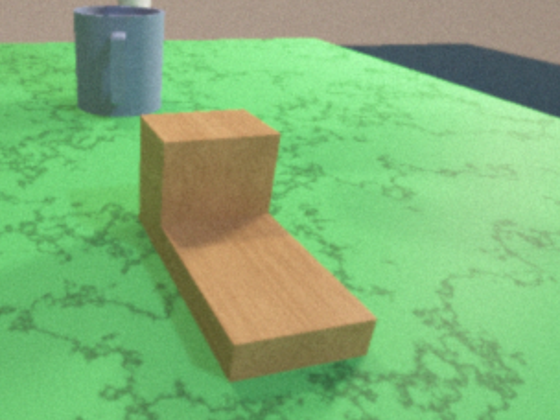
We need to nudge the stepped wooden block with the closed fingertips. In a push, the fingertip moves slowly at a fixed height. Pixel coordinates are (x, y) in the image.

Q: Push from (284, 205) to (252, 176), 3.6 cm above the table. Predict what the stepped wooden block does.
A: It slides, and turns counterclockwise by about 25° (seen from above).
